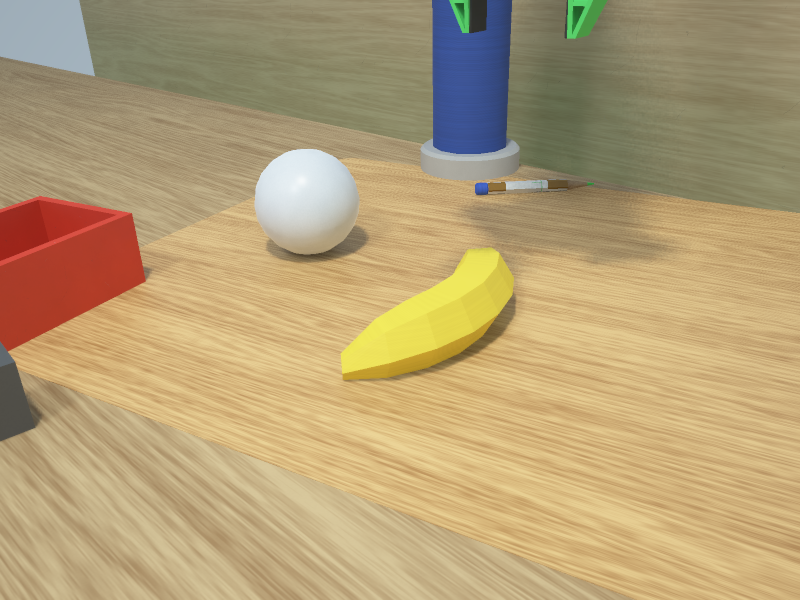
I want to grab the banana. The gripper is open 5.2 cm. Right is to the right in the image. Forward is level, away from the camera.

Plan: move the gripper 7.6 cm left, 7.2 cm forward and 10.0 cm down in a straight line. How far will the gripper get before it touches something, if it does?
About 13.1 cm
